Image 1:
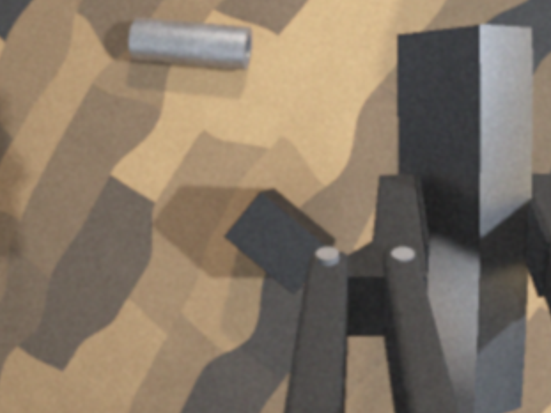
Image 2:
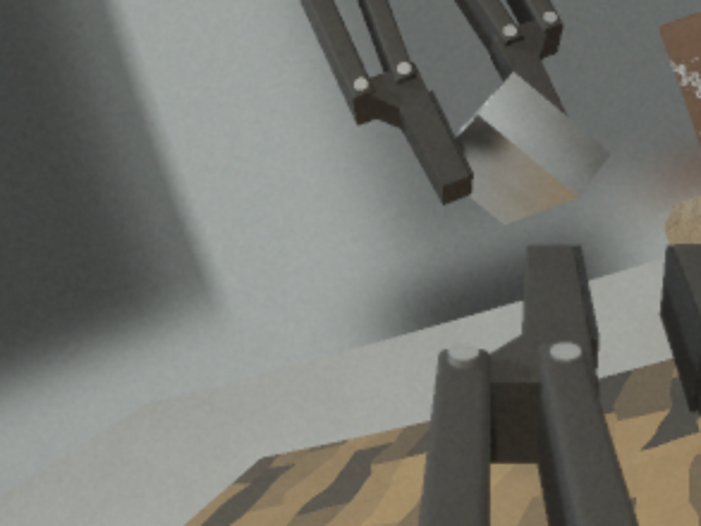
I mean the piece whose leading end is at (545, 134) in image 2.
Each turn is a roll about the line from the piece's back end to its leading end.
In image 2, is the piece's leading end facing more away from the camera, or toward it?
Toward
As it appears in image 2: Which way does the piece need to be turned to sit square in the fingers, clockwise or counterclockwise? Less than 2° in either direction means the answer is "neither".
Clockwise
